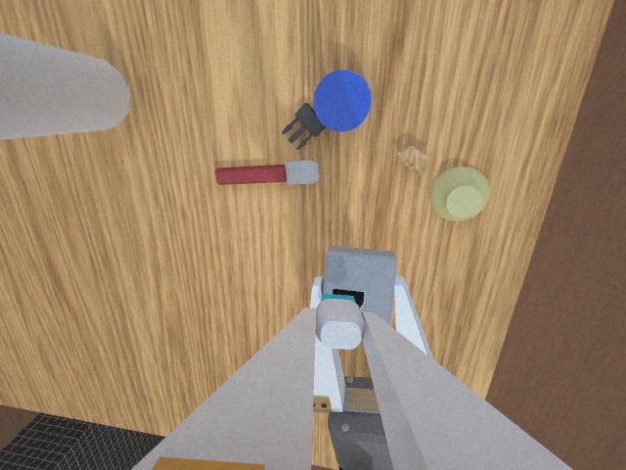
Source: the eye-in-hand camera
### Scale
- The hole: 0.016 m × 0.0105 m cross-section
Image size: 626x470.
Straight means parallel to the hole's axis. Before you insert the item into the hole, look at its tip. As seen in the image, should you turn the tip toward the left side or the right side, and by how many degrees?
The right side, 7.6 degrees

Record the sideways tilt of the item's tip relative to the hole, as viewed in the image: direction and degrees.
Left, 7.6°

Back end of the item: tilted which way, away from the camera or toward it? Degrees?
Toward the camera, 3.3°

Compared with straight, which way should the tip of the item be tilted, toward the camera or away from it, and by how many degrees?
Toward the camera, 3.3°

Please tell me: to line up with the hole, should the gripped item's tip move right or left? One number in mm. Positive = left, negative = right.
-4.9

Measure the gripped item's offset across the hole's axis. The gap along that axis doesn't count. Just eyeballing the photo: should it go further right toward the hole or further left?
It should go further right.

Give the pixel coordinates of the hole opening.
[347, 300]

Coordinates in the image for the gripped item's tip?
[336, 304]

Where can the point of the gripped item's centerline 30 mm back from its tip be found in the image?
[340, 328]

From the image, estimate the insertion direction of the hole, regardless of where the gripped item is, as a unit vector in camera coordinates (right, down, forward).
[0.15, -0.16, 0.98]

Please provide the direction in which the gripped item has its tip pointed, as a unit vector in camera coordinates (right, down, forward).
[0.01, -0.13, 0.99]

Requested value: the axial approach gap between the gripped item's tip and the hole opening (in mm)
8.3 mm

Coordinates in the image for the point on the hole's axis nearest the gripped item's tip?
[346, 305]

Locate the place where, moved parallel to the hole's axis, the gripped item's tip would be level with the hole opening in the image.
[338, 298]

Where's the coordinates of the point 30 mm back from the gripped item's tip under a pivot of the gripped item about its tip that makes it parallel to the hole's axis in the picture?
[329, 330]
